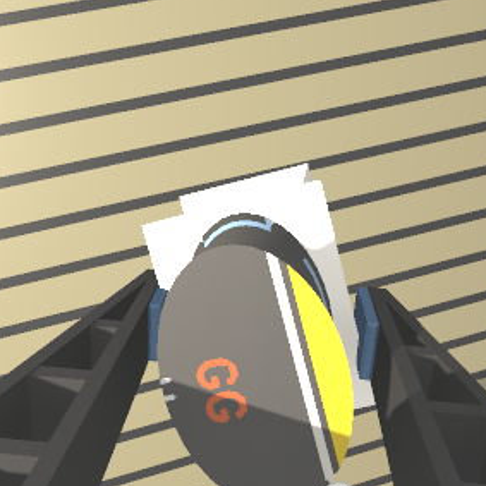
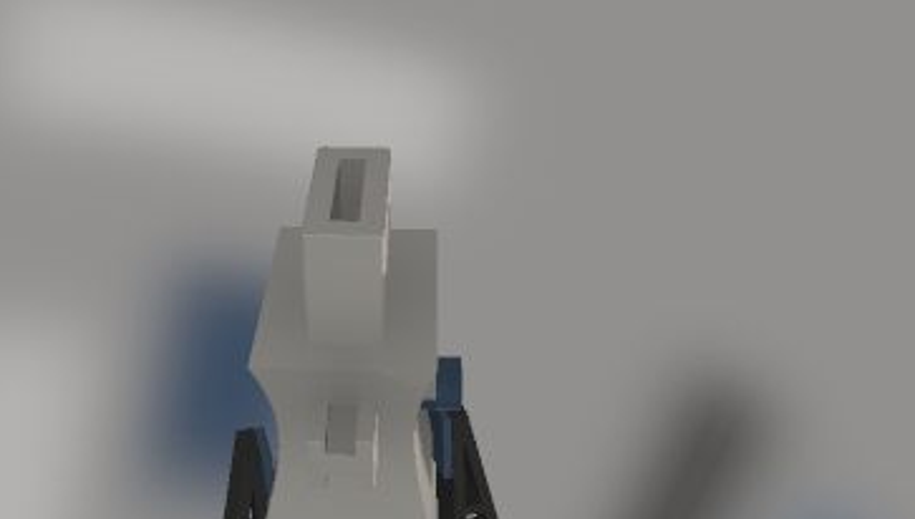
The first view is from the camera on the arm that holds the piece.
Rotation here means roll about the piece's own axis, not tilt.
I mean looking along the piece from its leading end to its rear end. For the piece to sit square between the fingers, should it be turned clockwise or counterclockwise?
Counterclockwise

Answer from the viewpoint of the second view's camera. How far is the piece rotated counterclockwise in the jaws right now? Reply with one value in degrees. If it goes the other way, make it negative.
-18.8

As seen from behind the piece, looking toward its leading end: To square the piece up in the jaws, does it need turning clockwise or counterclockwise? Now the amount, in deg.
Clockwise, 18.8 degrees
